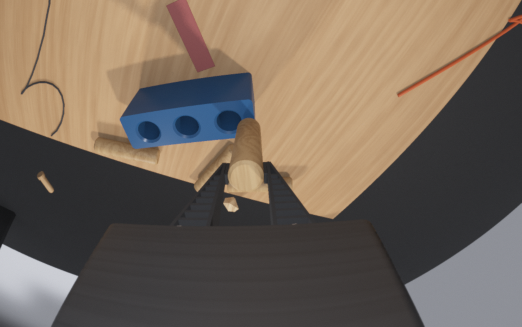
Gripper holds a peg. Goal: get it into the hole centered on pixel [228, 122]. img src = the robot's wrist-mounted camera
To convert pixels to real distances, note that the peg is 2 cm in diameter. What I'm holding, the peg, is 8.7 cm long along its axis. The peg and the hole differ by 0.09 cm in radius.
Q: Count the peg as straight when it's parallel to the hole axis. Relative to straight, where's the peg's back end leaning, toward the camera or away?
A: It's leaning toward the camera.
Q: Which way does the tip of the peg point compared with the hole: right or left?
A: Right
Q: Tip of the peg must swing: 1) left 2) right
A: 1
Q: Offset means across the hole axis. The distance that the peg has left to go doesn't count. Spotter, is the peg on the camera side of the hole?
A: No
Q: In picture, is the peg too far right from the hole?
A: Yes
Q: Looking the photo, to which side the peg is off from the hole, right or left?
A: Right
